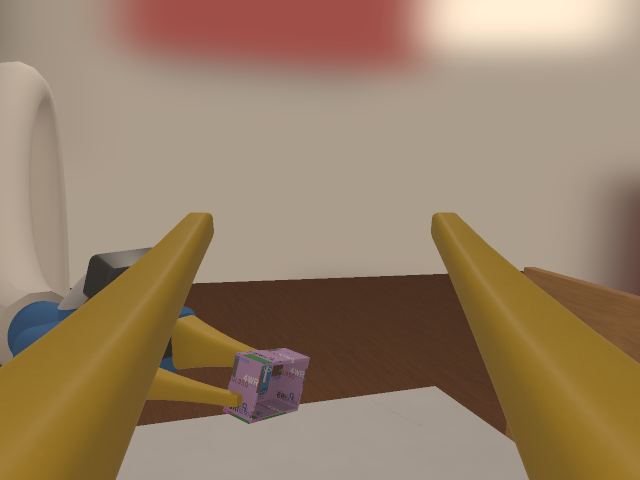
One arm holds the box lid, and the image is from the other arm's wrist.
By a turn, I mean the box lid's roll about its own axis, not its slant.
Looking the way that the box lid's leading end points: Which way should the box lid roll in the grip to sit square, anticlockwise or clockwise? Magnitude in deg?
clockwise, 12°
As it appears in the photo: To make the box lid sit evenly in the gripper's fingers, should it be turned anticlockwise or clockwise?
anticlockwise
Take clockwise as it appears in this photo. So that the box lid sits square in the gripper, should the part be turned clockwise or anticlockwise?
anticlockwise
